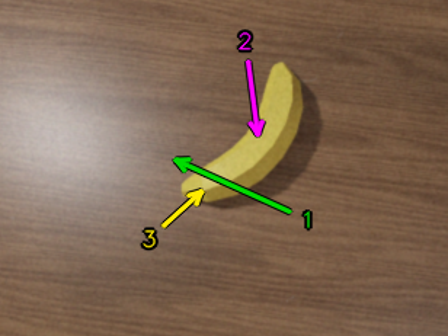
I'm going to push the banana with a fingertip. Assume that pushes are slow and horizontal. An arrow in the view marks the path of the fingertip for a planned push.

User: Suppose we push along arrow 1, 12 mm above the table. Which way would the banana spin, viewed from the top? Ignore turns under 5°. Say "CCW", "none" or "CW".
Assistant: CW

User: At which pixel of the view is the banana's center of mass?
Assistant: (256, 140)

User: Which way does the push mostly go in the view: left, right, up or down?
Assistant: left

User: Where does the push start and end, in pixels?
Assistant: From (289, 211) to (176, 160)
